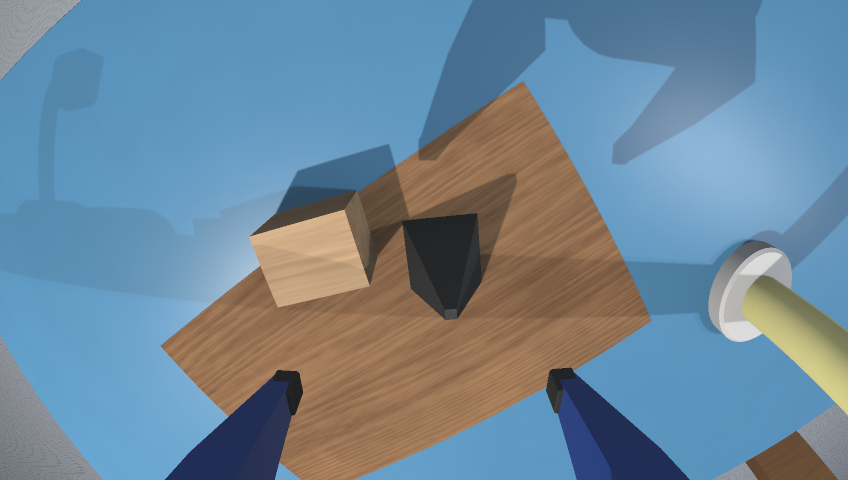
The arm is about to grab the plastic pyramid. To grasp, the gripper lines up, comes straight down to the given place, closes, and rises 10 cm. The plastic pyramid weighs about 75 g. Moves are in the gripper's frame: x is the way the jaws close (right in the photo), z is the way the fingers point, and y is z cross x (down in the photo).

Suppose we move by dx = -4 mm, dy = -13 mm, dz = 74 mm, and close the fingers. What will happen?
It's held firmly, and lifts cleanly.

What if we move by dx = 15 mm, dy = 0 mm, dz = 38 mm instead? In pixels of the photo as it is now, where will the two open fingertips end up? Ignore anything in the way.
[348, 337] and [557, 333]

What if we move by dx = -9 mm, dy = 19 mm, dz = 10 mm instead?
[294, 399] and [518, 399]

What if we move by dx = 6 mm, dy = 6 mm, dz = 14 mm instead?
[323, 373] and [550, 370]

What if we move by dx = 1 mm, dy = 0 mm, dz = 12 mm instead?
[309, 366] and [542, 364]
